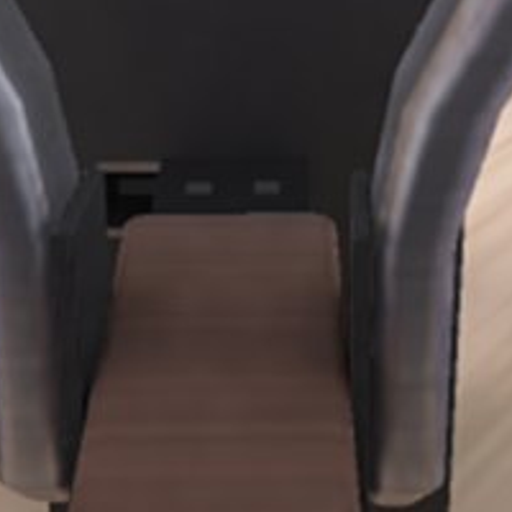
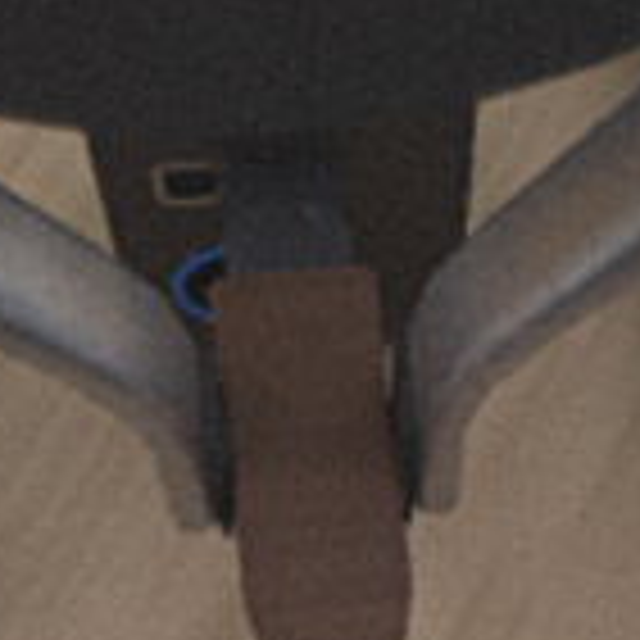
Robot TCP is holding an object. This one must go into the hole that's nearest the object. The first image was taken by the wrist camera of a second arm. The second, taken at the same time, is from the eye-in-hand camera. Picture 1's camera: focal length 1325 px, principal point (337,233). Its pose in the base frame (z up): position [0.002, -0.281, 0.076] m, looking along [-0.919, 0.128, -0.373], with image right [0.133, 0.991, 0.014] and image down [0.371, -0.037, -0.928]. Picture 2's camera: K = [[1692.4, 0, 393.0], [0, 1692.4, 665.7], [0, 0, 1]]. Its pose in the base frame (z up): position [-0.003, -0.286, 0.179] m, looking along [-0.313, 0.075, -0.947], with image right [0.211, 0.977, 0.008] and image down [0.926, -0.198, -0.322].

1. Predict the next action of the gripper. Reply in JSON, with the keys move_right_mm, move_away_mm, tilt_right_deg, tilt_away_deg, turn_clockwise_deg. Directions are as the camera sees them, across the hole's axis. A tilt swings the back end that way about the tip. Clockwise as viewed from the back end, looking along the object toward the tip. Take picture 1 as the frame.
{"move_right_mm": -4.3, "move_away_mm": 3.3, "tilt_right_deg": -4, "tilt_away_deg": -7, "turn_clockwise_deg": 0}

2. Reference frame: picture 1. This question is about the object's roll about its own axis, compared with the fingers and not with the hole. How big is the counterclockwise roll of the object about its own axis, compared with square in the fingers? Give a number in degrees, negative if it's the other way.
0

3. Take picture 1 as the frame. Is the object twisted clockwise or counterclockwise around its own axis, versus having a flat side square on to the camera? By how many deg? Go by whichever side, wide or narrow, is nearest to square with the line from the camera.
4 degrees counterclockwise
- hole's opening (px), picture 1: (176,200)
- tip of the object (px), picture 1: (235,180)
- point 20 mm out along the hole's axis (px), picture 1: (144,301)
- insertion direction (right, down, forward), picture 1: [0.00, -0.37, 0.93]
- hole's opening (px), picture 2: (227,180)
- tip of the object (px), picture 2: (277,170)
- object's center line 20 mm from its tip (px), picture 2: (301,365)
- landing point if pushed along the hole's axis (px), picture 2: (277,164)
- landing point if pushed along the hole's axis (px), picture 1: (235,177)

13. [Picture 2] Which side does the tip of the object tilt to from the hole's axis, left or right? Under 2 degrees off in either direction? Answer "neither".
left

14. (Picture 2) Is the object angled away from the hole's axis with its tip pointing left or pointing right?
left
